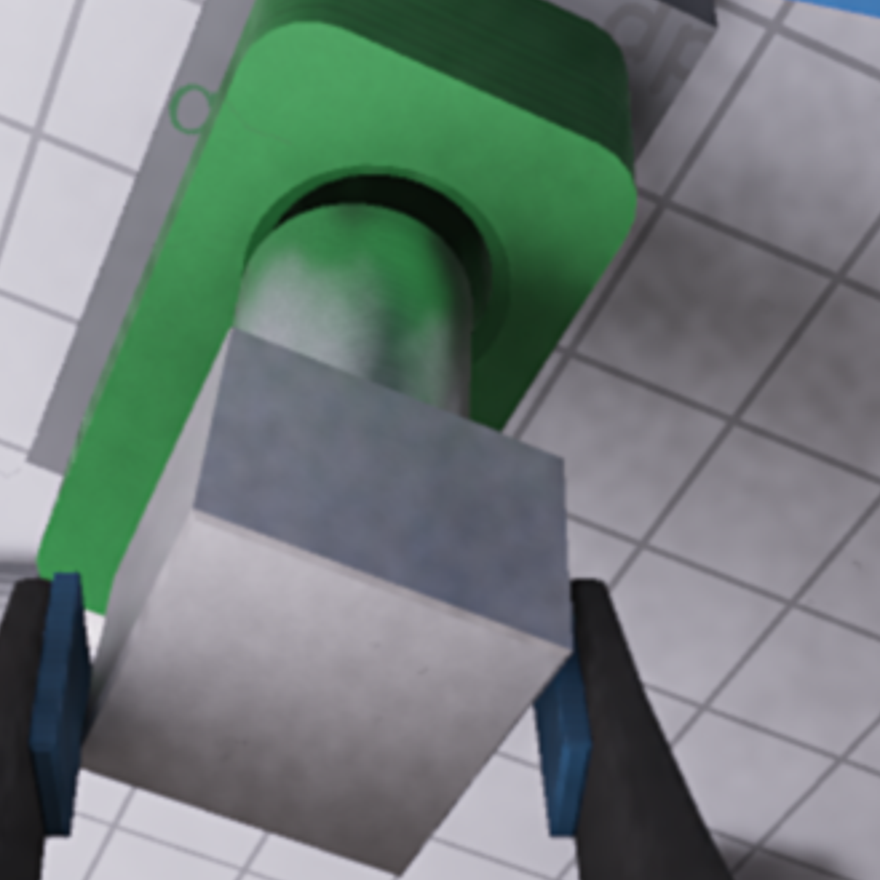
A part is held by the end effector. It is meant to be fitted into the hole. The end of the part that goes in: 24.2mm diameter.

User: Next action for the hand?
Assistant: Shift the part 2 mm to the right. Then push it straight in.
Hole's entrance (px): x=375, y=287
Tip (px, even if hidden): x=356, y=298
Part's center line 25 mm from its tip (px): x=339, y=442
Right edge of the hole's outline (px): x=490, y=304
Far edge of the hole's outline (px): x=361, y=380
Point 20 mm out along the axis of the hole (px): x=359, y=397
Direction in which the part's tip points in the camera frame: [0.09, -0.66, 0.75]
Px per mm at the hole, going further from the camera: 8.1
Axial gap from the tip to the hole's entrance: 2 mm
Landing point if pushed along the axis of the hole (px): x=358, y=286
